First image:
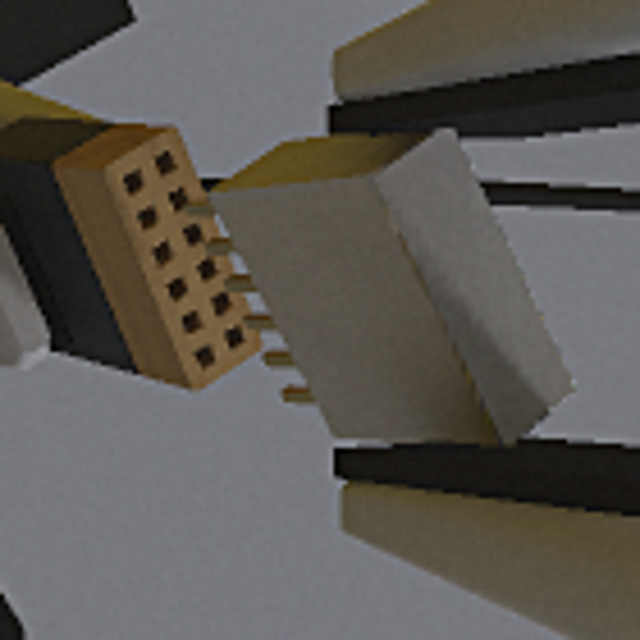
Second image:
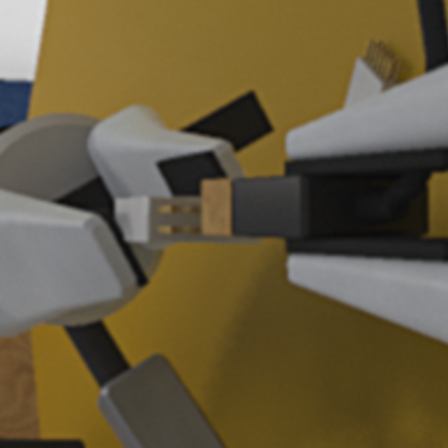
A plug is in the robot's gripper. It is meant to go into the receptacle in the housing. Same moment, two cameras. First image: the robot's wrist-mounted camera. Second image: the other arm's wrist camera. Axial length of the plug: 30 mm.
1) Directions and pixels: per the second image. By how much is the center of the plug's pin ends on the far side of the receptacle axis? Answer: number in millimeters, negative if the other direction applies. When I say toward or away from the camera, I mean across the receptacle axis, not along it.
-0.1
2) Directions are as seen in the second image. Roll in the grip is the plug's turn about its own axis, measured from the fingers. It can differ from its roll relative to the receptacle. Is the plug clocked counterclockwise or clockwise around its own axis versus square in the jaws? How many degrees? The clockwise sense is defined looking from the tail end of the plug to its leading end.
counterclockwise, 30.4 degrees
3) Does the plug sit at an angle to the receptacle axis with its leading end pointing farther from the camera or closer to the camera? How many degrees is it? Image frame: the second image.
closer, 8.3 degrees
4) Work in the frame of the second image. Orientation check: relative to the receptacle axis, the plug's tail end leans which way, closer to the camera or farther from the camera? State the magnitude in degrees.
farther, 8.3 degrees
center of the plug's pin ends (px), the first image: [255, 291]
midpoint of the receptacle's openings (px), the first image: [186, 260]
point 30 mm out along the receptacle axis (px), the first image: [404, 300]
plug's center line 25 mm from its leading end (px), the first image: [436, 287]
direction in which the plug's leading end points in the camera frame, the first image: [-0.36, 0.03, 0.93]
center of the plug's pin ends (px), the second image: [222, 220]
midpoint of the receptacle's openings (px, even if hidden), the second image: [263, 207]
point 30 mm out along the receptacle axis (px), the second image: [178, 208]
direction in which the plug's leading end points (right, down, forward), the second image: [0.22, -0.02, -0.97]
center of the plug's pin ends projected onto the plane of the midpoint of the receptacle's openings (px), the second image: [263, 220]
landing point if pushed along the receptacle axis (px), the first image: [168, 274]
